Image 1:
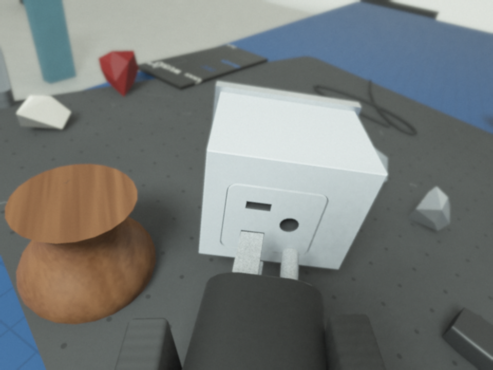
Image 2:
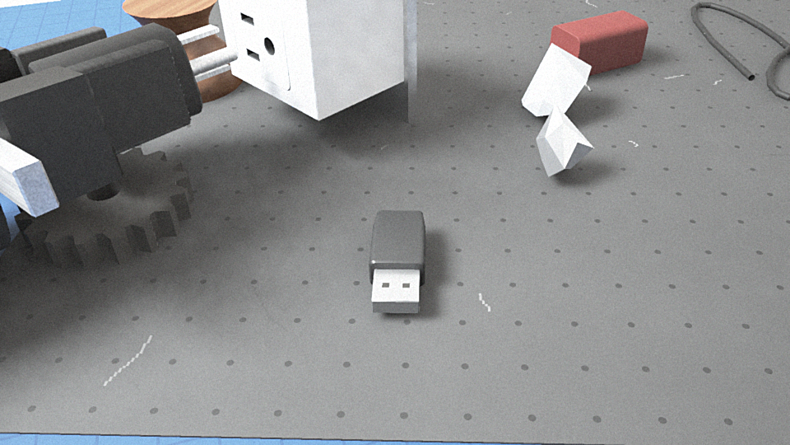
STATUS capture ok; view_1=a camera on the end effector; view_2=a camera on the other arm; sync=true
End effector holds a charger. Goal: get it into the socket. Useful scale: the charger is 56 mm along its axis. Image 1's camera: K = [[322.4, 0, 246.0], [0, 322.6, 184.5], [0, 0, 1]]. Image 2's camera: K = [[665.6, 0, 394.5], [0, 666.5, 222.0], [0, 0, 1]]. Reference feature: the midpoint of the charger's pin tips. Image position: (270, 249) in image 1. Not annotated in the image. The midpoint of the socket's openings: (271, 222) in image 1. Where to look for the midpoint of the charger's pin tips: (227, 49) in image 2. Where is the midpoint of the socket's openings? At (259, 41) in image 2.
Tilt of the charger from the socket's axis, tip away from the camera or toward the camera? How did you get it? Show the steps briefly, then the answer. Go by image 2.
If it were straight, the charger would be seen about 63° from end-on
It's seen about 71° from end-on
Its back end leans 71 - 63 = 8° away from the camera, so its tip points toward the camera
=> toward

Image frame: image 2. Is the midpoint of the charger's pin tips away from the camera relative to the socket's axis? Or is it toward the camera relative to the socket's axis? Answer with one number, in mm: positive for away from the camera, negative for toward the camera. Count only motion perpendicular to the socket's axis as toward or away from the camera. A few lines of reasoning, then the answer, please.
Image 2: tip at (227, 49), socket at (259, 41)
Image 1: tip at (270, 249), socket at (271, 222)
Let g be the gap along the axis, d the offset away from image 2's camera, and s the offset downward in image 2
s ≈ -1.0 mm
In image 2 it looks 10.4 mm out along the axis: 0.87 g + 0.49 d = 10.4
In image 1 it looks -0.6 mm across the axis (right is positive): -0.97 d + 0.23 s = -0.6
Solving: g = 11.7 mm, d = 0.4 mm
=> 0.4

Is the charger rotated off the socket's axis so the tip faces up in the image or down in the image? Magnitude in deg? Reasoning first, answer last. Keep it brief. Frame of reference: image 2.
Tip at (227, 49)
10 mm back along its center line: (199, 59)
If it were straight, that would be at (201, 59)
The difference has a component of 0.2 px down in the image
At about 3.31 px/mm, that's 0.2 / 3.31 = 0.1 mm
Its back end leans asin(0.1 / 10) = 1° that way, so its tip points up in the image
=> up, 1°

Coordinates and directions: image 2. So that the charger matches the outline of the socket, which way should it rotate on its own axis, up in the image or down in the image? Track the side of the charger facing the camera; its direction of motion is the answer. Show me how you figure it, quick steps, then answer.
Across its tip, its midline runs from (221, 28) to (234, 70)
Matched to the socket, that would run from (222, 28) to (232, 69)
So it's rolled about 9° up in the image
=> down

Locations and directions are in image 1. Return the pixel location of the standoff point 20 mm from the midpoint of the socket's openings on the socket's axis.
(273, 275)

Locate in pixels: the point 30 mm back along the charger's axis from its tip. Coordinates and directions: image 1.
(257, 358)

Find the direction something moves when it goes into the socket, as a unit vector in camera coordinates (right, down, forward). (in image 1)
[0.03, -0.62, 0.78]

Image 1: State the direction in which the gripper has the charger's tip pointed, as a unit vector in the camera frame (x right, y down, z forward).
[0.15, -0.65, 0.75]

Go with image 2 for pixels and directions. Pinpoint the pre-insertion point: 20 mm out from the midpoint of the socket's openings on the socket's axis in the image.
(207, 60)

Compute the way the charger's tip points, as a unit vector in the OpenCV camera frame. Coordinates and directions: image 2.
[0.79, -0.44, 0.43]

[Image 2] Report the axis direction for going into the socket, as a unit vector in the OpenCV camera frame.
[0.71, -0.44, 0.54]

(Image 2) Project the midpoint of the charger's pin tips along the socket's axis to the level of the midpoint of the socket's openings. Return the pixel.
(257, 38)

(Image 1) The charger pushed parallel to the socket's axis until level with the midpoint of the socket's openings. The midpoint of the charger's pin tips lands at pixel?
(269, 221)
